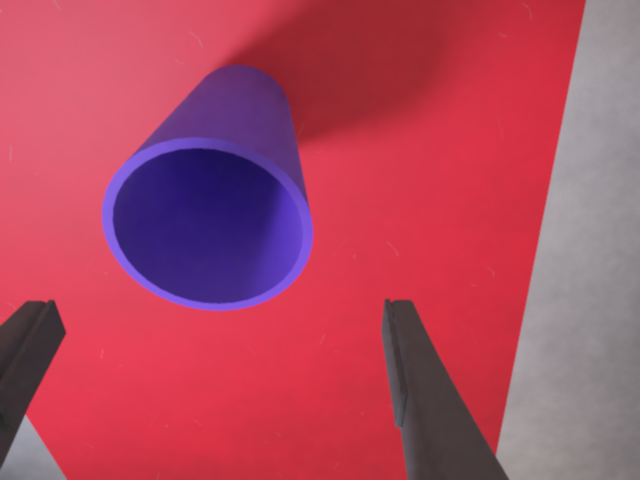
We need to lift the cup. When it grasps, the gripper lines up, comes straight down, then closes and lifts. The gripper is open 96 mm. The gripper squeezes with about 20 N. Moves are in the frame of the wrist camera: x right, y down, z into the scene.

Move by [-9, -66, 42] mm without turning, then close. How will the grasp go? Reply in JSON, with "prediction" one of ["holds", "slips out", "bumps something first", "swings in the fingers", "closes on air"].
{"prediction": "holds"}
